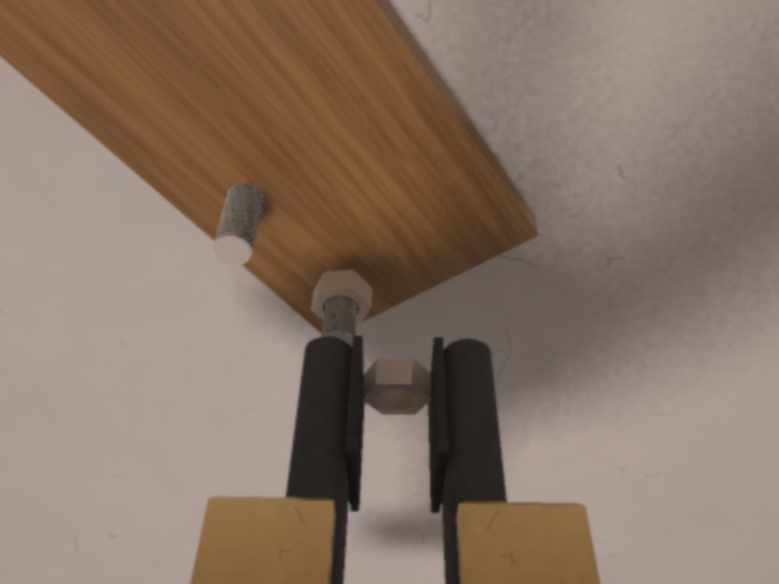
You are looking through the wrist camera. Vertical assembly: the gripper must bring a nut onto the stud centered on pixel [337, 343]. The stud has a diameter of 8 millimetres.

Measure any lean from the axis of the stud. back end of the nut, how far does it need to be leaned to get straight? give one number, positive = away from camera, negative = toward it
-7°
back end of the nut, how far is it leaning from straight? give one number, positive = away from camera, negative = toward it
+7°
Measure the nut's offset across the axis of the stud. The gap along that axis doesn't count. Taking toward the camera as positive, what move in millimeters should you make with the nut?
-3 mm
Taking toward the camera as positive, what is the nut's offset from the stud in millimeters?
3 mm
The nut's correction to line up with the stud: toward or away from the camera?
Away
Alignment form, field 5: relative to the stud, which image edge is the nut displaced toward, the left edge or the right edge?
Right edge
